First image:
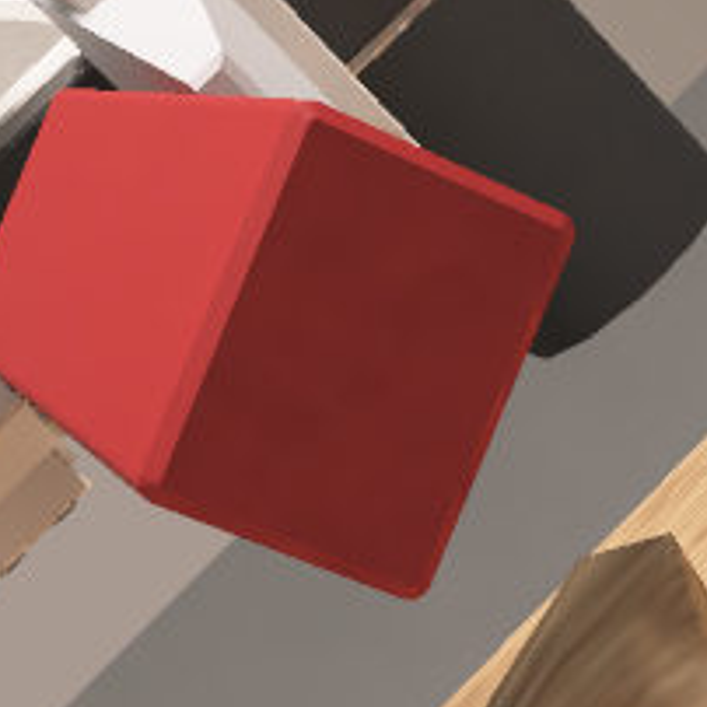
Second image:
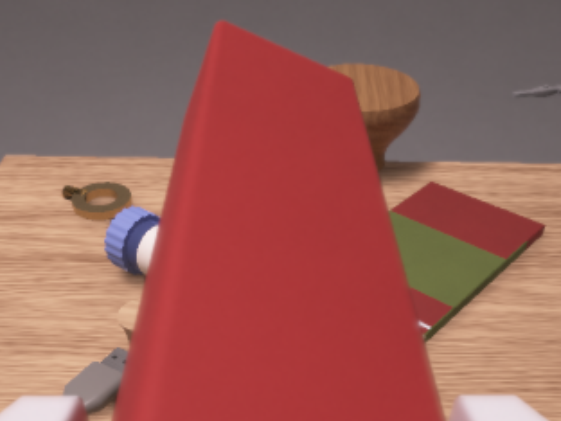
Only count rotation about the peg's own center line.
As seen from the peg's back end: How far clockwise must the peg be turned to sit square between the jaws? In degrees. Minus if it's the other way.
-22.6
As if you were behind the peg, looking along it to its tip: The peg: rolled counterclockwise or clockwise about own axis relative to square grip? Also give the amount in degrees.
clockwise, 22.6°
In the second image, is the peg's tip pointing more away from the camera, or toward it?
away
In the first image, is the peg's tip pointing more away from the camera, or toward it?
toward
